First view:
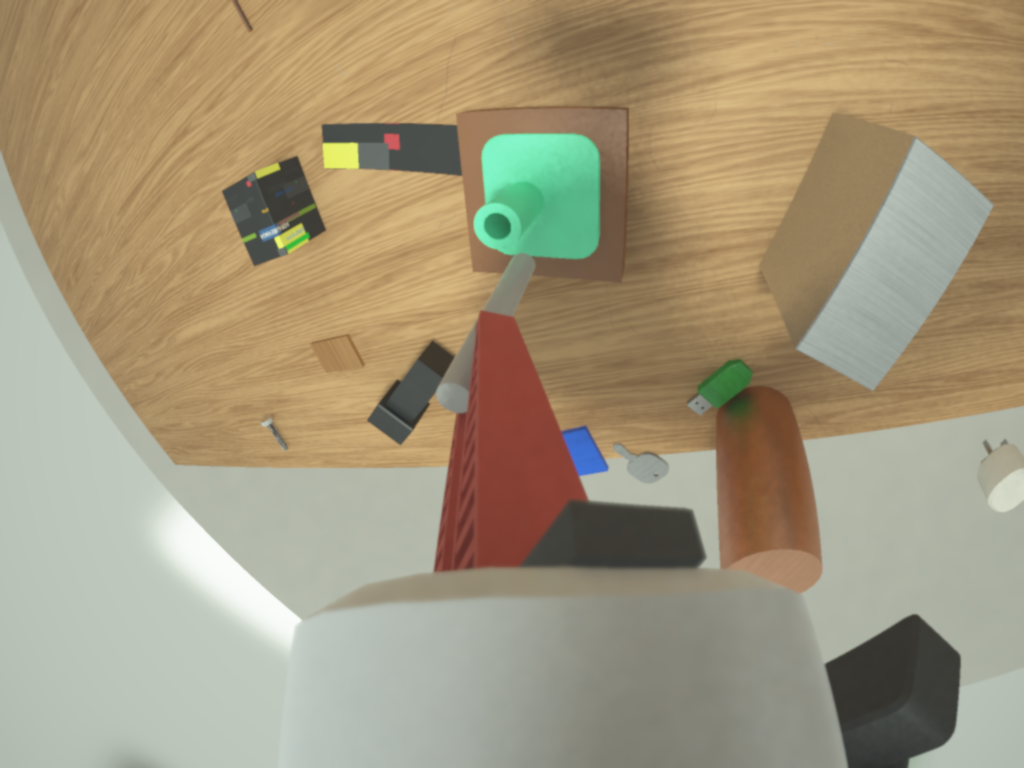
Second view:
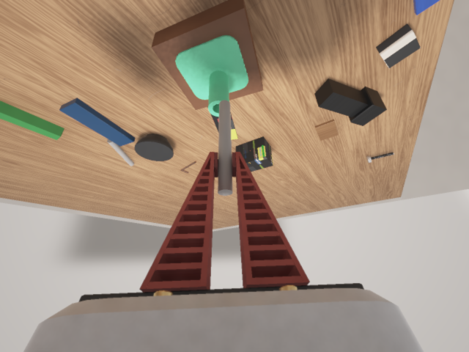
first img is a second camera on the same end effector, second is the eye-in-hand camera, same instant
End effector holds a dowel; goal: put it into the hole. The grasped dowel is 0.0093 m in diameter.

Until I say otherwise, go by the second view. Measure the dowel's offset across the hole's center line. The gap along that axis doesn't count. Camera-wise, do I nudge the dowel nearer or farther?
farther
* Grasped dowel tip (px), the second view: (224, 104)
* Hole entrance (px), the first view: (497, 226)
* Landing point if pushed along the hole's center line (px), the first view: (531, 253)
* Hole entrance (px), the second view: (218, 108)
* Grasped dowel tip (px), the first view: (523, 264)
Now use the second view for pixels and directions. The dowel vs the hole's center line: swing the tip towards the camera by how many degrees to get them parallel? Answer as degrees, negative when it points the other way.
3.5
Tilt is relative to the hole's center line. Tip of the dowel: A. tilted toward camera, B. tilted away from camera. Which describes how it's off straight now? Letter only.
B
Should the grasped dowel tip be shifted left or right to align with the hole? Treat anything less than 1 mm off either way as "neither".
Left
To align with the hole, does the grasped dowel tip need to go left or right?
Left
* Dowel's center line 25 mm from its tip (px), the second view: (224, 127)
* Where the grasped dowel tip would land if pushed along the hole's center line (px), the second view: (224, 94)
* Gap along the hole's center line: 12 mm
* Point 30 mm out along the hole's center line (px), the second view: (218, 135)
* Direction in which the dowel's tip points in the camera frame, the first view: [0.23, -0.62, 0.75]
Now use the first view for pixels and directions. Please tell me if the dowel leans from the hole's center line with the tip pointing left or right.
Left
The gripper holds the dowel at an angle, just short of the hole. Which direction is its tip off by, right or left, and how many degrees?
Left, 3.5 degrees
